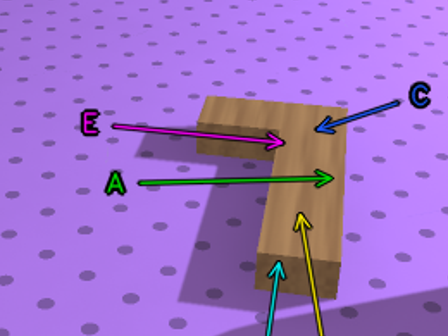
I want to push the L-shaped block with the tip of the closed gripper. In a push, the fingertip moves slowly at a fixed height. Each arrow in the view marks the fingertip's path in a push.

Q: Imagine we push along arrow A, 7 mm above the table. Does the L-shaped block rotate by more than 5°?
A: Yes
